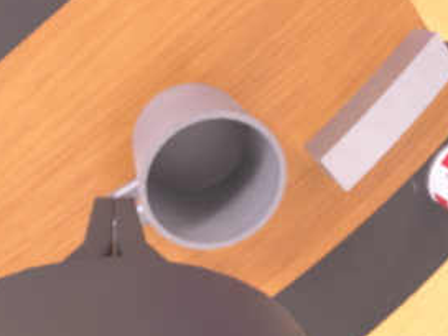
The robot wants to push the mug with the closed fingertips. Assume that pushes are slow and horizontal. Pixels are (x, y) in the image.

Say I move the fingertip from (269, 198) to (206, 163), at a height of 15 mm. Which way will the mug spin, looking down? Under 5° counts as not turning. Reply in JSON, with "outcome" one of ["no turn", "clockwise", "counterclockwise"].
{"outcome": "no turn"}
